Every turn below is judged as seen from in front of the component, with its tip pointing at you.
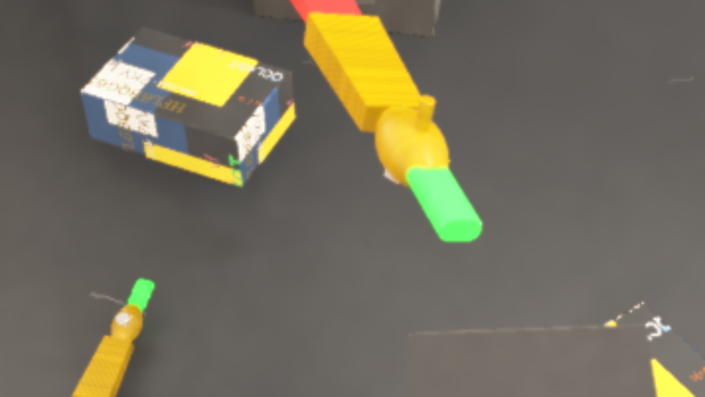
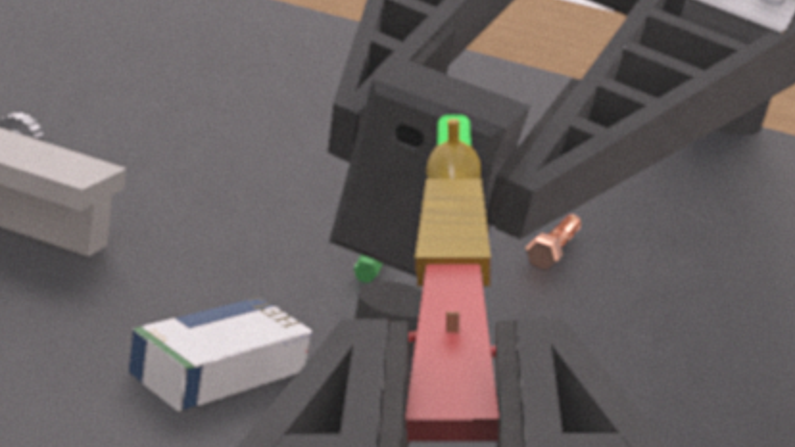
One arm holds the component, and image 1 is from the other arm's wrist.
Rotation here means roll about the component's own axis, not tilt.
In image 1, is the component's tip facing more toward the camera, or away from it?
Toward
